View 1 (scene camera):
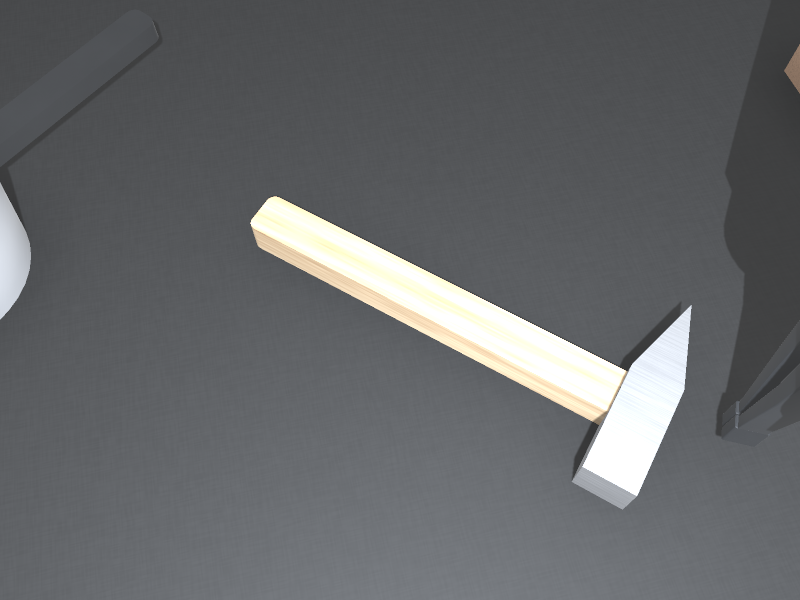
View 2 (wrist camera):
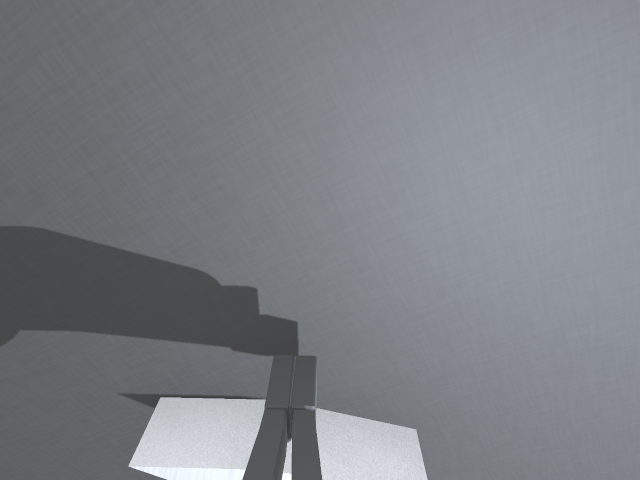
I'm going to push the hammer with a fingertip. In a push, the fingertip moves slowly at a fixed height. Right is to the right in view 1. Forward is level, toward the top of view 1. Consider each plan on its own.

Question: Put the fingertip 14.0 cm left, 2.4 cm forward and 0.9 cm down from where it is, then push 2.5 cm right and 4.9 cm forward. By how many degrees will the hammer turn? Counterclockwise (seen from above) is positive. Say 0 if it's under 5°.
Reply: -28

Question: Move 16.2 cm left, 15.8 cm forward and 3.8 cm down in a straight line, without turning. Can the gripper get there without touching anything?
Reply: No

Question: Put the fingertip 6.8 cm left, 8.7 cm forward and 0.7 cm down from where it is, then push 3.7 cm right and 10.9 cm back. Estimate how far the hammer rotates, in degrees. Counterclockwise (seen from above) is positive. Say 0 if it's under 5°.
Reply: -54

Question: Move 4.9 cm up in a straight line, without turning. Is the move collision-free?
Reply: Yes.

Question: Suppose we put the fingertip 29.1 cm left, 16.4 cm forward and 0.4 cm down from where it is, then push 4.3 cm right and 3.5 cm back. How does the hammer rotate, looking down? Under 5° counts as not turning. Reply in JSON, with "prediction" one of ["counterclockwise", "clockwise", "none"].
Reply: {"prediction": "none"}

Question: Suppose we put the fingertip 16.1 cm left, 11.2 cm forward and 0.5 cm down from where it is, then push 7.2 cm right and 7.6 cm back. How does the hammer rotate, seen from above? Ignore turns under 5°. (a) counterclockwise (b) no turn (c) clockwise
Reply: a

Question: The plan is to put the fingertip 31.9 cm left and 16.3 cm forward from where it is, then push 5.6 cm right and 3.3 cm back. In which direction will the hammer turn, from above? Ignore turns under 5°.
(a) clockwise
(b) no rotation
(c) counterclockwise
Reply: b

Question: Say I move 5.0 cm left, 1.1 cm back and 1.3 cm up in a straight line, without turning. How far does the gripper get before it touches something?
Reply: About 3.8 cm

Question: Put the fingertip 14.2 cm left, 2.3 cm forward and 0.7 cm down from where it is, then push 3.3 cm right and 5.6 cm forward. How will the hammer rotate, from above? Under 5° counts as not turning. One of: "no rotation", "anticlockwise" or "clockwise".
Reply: clockwise

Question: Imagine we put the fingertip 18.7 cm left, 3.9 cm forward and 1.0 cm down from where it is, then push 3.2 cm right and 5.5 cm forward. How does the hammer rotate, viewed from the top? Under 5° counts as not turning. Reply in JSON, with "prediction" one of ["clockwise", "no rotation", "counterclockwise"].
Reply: {"prediction": "clockwise"}
